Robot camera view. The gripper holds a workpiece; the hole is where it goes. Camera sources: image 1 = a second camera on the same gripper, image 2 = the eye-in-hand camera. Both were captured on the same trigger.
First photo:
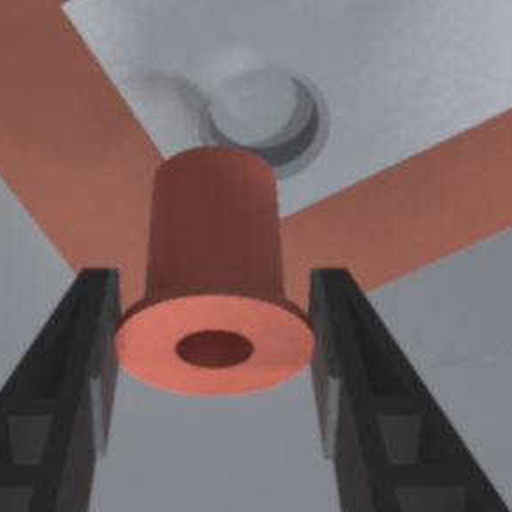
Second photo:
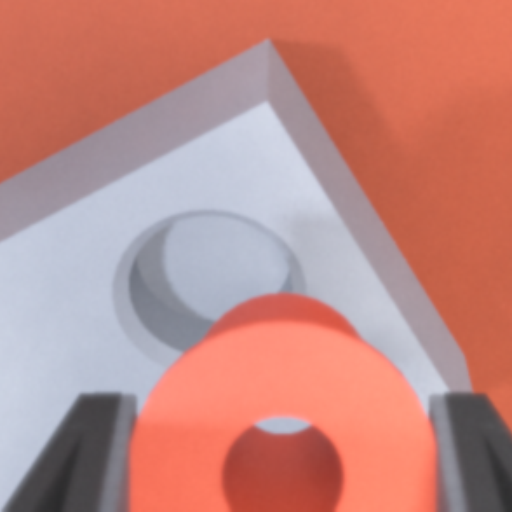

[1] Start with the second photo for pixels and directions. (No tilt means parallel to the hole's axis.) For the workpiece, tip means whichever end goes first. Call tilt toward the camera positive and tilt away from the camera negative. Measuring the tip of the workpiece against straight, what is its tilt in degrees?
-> -20.1°
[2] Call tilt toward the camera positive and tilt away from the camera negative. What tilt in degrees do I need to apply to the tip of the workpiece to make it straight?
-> +20.1°
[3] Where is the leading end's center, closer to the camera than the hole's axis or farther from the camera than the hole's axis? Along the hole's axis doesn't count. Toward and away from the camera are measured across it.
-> closer
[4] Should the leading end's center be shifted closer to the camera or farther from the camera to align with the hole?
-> farther
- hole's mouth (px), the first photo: (264, 125)
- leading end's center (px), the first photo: (214, 186)
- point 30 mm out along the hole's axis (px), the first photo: (274, 208)
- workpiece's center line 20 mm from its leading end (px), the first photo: (214, 287)
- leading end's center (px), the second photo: (282, 384)
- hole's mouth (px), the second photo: (209, 296)
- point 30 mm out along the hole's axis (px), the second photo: (194, 442)
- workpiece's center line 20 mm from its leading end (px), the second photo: (282, 441)
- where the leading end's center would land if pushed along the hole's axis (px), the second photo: (282, 287)
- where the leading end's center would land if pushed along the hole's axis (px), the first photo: (214, 130)
